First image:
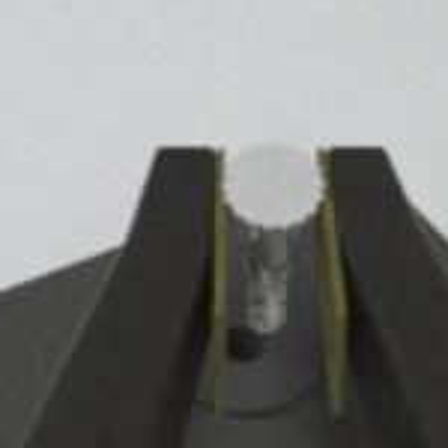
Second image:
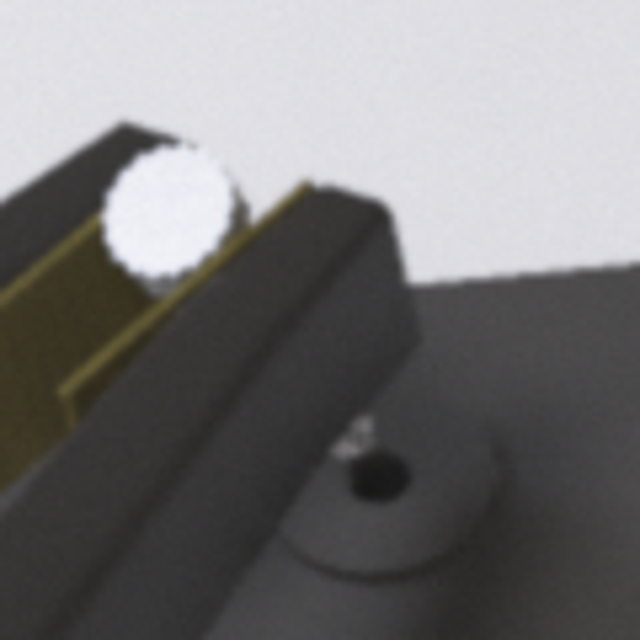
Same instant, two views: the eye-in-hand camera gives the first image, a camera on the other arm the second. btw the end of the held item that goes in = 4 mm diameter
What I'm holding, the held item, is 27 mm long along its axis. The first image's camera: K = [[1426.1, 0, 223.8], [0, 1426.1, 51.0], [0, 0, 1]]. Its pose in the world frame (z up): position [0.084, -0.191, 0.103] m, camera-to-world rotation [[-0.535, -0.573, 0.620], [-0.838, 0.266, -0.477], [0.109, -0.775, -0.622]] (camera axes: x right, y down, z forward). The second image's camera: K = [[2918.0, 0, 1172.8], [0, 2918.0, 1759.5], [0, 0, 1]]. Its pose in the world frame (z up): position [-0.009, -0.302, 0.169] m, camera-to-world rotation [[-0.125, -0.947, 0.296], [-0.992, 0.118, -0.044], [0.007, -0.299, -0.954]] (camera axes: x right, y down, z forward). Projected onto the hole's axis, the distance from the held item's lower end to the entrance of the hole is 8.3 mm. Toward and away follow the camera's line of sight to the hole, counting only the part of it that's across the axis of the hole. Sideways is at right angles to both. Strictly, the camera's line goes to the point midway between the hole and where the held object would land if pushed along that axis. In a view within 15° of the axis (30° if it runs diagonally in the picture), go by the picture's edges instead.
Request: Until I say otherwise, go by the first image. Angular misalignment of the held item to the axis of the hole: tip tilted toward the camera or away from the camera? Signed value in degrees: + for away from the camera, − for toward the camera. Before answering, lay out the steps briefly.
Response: Tip at (266, 315)
20 mm back along its center line: (271, 221)
If it were straight, that would be at (292, 183)
The difference has a component of 36.1 px toward the camera
At about 7.09 px/mm, that's 36.1 / 7.09 = 5.1 mm
Its top leans asin(5.1 / 20) = 15° that way, so its tip points away from the camera
Final answer: +15
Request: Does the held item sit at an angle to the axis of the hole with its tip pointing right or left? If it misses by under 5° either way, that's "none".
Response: none
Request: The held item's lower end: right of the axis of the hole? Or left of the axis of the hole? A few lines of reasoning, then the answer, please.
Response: Tip at (266, 315), hole at (241, 343)
Gap along the axis ≈ 8.3 mm
Pushed straight in, it lands at (257, 364)
Its miss has a component of 19.2 px right
Scale that way ≈ 8.88 px/mm
Offset = 19.2 / 8.88 = 2.2 mm
Final answer: right
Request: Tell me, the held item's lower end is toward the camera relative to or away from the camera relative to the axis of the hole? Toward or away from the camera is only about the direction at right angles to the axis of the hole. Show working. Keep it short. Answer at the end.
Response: The first image: tip at (266, 315), hole at (241, 343)
The second image: tip at (352, 434), hole at (378, 475)
Let g be the gap along the axis, d the offset away from the first image's camera, and s the offset to the right in the first image
s ≈ 2.2 mm
In the first image it looks 3.3 mm out along the axis: 0.65 g + 0.76 d - 0.01 s = 3.3
In the second image it looks -0.9 mm across the axis (right is positive): 0.82 d + 0.58 s = -0.9
Solving: g = 8.2 mm, d = -2.7 mm
Final answer: toward
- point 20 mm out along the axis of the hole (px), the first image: (263, 219)
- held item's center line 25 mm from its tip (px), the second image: (182, 227)
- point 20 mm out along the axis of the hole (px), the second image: (309, 279)
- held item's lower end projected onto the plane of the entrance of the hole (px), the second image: (379, 509)
